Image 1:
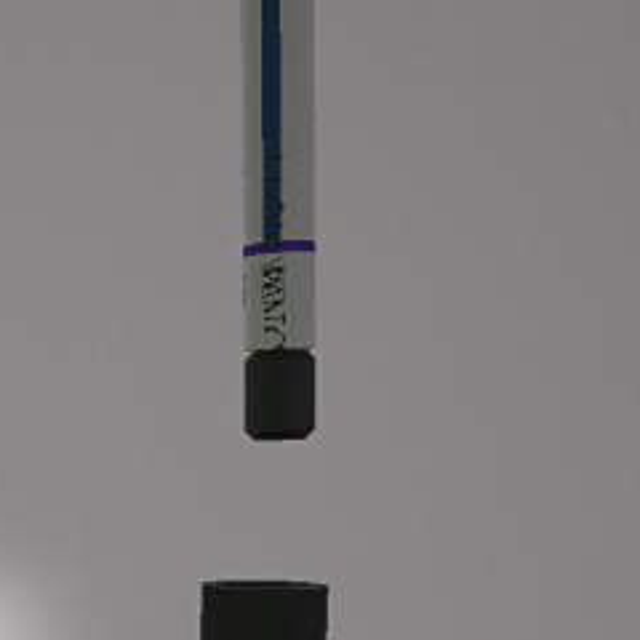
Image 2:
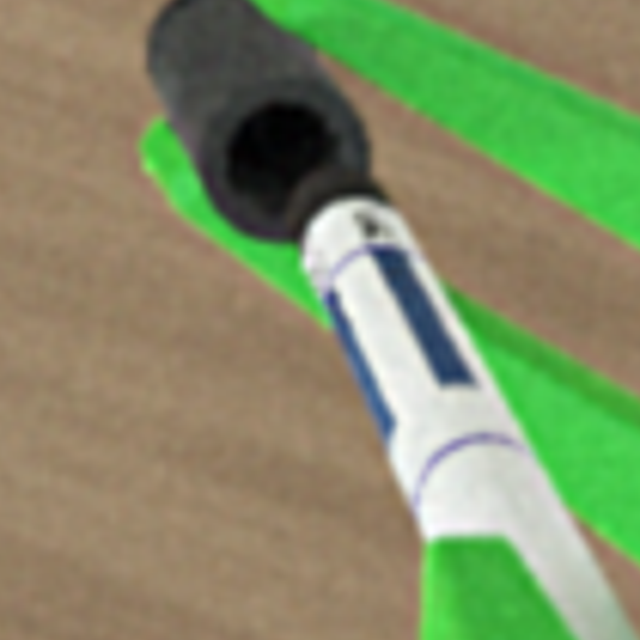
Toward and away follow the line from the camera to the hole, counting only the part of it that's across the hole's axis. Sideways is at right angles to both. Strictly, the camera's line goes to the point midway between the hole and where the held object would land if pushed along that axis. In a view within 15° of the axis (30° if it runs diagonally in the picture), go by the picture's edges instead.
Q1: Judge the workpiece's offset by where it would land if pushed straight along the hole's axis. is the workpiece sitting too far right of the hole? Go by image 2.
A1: yes

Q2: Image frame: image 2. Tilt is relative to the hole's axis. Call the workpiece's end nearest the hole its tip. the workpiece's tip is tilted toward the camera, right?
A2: yes

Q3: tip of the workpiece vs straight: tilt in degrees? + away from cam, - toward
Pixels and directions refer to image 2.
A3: -2.6°

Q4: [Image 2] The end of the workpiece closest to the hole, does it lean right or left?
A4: It leans right.

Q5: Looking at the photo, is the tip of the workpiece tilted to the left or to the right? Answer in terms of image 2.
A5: To the right.
